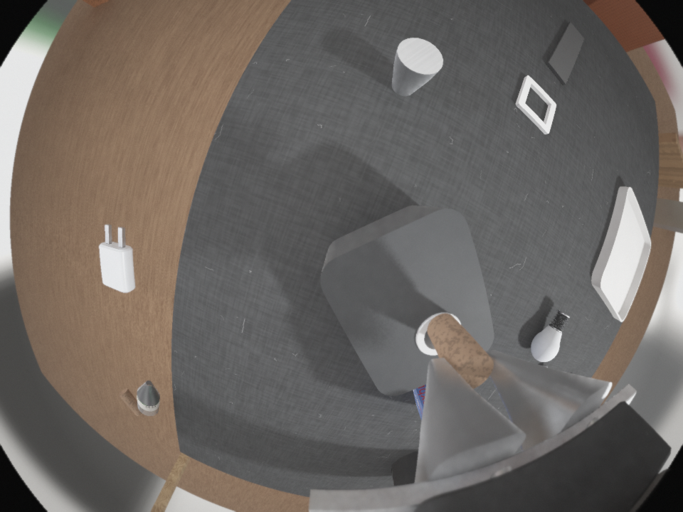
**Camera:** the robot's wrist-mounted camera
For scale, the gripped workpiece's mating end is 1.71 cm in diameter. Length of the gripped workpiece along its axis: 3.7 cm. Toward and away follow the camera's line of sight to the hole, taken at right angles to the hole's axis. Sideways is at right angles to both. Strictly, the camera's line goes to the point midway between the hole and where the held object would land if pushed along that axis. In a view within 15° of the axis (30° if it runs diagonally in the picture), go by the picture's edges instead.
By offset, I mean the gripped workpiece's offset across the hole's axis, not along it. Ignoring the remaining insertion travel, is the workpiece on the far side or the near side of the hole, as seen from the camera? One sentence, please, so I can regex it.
It is on the near side.
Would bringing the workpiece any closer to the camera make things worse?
Yes
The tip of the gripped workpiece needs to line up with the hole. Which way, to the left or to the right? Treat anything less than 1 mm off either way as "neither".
Left
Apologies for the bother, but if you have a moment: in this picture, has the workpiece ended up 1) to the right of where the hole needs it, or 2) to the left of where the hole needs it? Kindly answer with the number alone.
1
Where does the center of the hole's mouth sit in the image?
[439, 335]
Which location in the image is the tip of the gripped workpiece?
[441, 327]
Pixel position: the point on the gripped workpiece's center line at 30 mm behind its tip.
[466, 363]
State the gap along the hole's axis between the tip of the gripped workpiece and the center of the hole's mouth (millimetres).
0 mm
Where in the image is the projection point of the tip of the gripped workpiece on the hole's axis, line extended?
[440, 336]
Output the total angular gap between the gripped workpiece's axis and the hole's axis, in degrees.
1°
